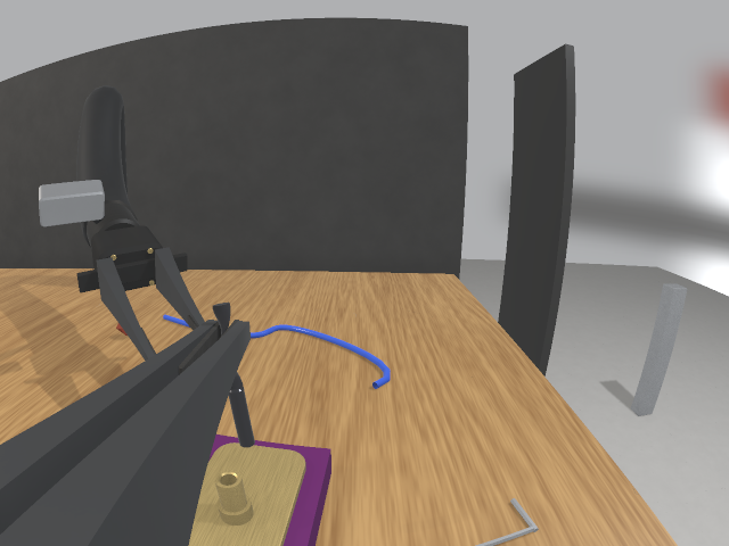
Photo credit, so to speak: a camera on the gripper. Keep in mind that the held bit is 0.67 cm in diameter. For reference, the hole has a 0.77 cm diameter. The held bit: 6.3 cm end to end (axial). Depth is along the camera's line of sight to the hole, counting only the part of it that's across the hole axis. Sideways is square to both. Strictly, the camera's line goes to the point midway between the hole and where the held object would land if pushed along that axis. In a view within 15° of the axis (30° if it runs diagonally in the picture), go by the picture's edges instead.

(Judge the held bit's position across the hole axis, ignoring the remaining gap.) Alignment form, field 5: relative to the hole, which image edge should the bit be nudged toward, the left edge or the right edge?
Left edge
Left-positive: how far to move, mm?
11.6 mm
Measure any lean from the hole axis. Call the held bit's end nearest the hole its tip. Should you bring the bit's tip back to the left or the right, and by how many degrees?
The left, 3°
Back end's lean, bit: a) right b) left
b
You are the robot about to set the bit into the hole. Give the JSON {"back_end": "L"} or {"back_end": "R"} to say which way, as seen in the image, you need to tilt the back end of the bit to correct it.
{"back_end": "R"}
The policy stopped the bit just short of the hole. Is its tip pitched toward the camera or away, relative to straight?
Its tip is pitched toward the camera.
